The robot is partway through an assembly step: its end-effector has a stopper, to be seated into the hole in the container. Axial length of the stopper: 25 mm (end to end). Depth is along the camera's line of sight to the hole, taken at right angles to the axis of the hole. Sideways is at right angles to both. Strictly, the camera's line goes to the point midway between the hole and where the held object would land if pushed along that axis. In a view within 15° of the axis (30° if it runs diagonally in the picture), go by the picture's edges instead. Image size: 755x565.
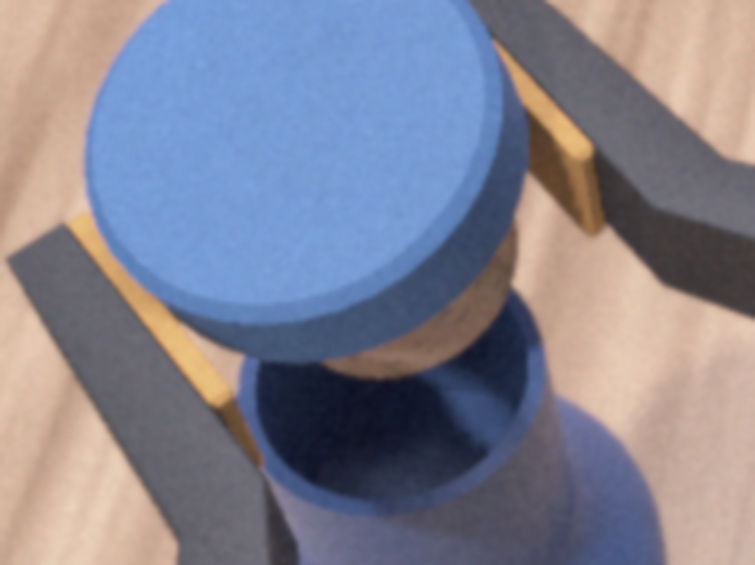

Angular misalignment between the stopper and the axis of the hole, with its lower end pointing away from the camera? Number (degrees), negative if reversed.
4.0

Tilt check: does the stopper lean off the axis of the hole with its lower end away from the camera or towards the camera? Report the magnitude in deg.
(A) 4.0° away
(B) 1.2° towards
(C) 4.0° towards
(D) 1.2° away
A

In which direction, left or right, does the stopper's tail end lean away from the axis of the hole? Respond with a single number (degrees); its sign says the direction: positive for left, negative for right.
9.3

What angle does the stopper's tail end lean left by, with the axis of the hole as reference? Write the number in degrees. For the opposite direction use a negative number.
9.3

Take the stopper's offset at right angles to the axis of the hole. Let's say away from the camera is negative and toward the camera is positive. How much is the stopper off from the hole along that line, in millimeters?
-3.2 mm

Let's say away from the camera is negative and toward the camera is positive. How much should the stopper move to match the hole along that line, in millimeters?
+3.2 mm
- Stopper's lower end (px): x=395, y=258
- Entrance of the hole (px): x=392, y=376
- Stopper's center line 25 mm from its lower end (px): x=288, y=118
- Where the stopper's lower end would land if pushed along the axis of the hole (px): x=418, y=330
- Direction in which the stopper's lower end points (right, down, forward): [0.07, 0.44, 0.90]
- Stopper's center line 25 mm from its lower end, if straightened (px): x=339, y=78
